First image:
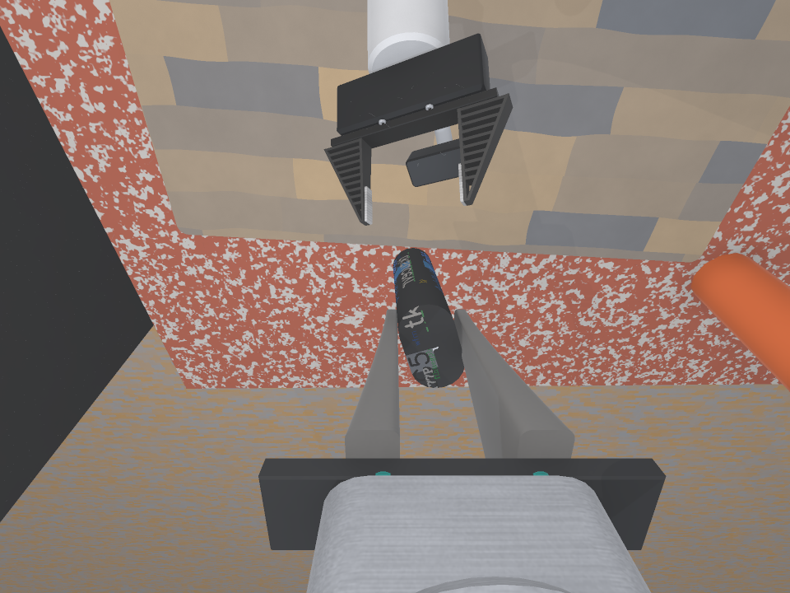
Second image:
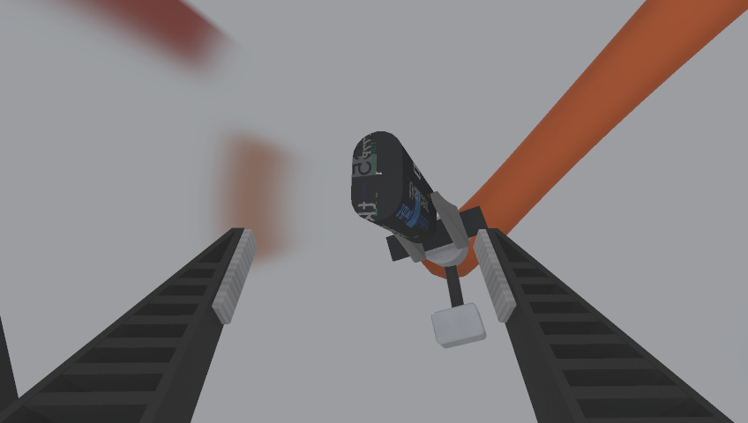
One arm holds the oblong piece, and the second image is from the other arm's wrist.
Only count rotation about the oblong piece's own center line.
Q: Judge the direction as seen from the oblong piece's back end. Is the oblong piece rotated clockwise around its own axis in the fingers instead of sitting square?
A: No

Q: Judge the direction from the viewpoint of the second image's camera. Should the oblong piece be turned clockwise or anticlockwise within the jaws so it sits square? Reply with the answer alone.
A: Anticlockwise

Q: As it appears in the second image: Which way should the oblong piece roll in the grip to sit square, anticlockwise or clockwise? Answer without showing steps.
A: Anticlockwise

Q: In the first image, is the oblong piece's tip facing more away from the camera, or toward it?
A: Away

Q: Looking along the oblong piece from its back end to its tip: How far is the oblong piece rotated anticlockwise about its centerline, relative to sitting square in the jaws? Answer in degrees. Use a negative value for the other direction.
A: 17
